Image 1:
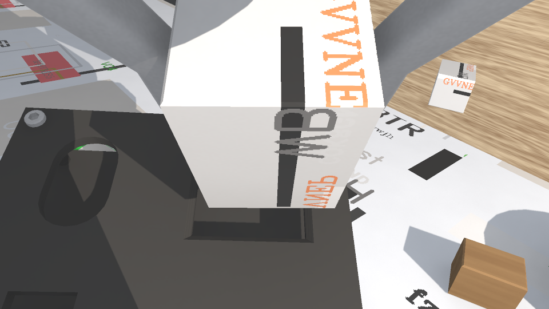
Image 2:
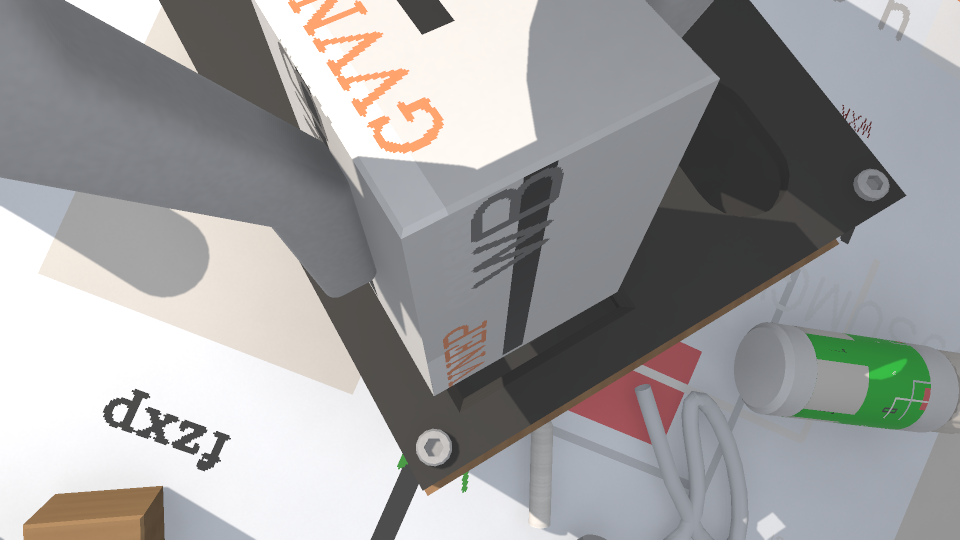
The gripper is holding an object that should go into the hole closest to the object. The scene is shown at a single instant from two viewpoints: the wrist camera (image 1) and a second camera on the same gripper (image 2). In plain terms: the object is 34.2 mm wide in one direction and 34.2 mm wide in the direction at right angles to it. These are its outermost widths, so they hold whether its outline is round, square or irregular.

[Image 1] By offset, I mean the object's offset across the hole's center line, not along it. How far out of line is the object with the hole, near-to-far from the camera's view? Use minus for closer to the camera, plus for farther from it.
+0.7 mm

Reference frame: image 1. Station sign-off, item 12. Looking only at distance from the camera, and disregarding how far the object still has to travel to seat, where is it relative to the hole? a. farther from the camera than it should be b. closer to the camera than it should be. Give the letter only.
a

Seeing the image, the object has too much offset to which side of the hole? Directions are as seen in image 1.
The right

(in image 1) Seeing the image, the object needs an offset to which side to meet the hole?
The left

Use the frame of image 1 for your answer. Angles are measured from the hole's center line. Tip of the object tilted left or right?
Right

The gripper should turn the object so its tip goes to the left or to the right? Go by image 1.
So the tip goes to the left.

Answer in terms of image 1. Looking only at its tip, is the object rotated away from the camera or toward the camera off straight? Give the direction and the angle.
Away from the camera, 9°
